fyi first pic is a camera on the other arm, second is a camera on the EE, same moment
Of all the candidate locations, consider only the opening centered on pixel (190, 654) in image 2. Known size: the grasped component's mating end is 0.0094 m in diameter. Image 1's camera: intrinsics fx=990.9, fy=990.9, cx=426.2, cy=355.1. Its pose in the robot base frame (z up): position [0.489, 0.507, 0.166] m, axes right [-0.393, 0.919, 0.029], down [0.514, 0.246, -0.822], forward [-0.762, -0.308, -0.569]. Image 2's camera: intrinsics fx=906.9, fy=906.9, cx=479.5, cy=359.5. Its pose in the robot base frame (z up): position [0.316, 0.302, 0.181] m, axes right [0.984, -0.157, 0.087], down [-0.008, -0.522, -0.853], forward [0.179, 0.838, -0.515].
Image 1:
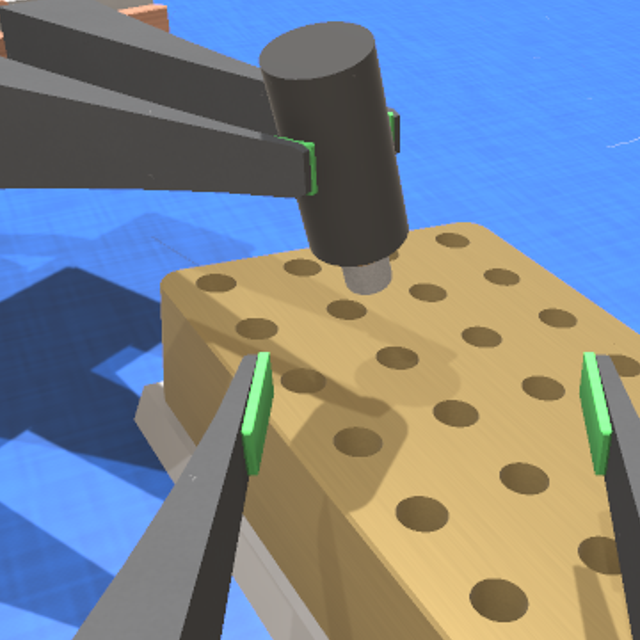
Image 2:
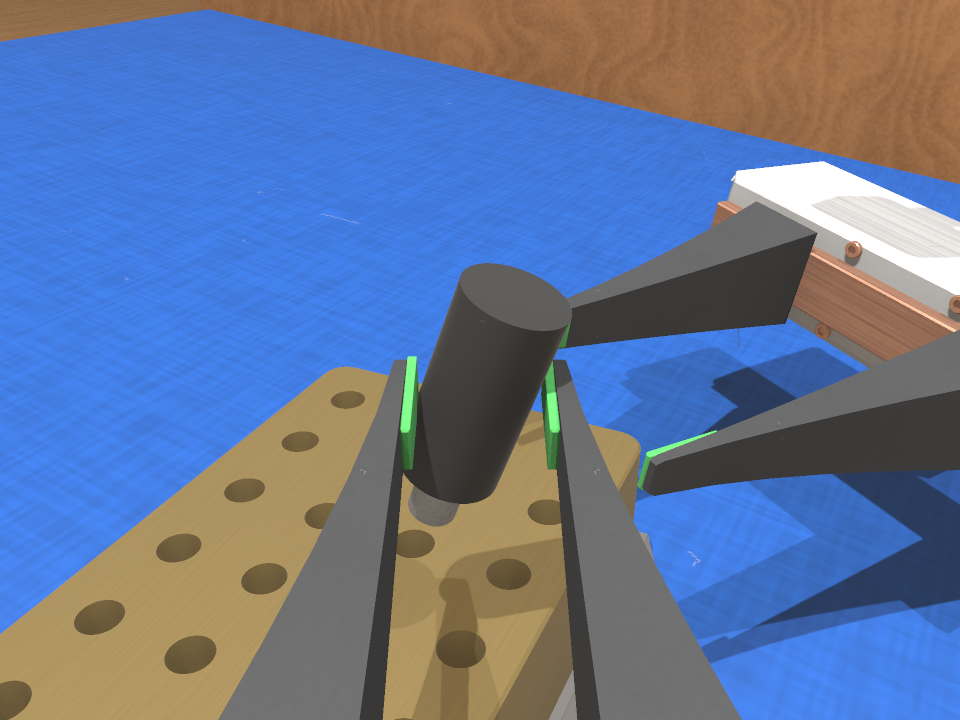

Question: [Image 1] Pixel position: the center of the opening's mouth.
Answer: [428, 292]
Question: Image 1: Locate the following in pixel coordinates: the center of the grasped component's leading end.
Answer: [369, 280]
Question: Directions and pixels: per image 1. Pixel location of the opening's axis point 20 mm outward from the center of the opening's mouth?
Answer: [437, 219]
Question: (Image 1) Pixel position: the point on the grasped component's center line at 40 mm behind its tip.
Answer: [328, 99]
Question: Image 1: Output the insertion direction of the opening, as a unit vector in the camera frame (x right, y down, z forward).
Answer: [-0.11, 0.85, 0.52]
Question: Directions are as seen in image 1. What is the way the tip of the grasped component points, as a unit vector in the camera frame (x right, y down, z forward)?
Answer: [0.13, 0.71, 0.69]
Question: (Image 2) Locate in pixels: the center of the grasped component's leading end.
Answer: [431, 509]
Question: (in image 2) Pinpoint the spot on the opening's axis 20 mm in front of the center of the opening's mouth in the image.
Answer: [173, 575]
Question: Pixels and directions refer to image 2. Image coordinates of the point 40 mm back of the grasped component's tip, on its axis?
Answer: [498, 341]
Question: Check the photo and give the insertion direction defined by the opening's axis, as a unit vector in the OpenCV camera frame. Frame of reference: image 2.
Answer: [0.00, 0.88, 0.48]
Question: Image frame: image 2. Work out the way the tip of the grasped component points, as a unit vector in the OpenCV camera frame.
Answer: [-0.31, 0.79, 0.53]
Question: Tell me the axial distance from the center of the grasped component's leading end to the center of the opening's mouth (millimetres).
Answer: 25.7 mm
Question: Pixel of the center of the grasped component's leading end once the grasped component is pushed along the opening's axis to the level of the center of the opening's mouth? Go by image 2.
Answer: [434, 609]
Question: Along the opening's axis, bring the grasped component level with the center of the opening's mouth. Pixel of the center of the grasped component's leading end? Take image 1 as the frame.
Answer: [359, 388]
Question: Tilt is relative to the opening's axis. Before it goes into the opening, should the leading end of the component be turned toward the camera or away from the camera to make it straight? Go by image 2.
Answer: toward
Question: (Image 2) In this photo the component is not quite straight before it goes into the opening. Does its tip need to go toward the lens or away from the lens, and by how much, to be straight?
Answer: Toward the lens, 10°
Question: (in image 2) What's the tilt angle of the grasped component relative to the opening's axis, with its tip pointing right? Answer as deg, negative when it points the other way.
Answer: -16
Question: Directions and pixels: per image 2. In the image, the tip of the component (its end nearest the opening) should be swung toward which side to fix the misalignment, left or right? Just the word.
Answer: right
